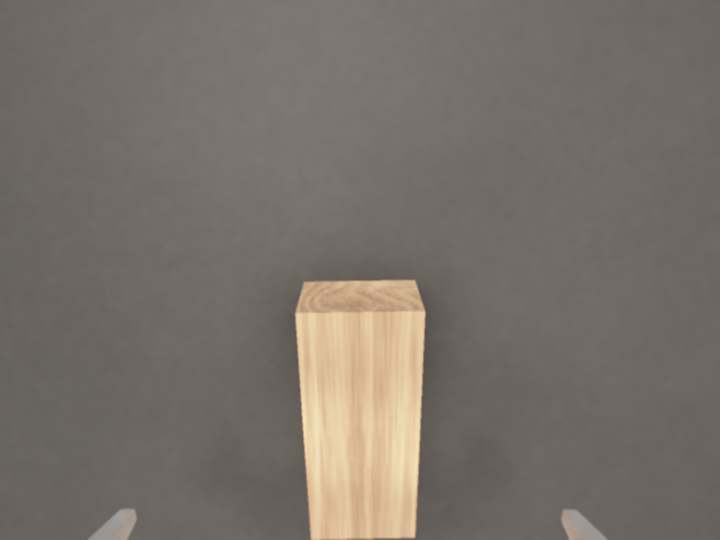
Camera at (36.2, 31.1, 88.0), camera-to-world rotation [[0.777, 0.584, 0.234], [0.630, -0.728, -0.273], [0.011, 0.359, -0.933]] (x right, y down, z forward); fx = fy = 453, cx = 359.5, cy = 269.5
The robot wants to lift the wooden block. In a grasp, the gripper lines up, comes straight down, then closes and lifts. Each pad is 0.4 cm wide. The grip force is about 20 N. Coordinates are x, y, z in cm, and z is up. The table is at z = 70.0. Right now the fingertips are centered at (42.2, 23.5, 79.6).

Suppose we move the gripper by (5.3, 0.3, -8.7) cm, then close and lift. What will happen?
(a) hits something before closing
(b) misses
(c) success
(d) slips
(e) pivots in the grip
a
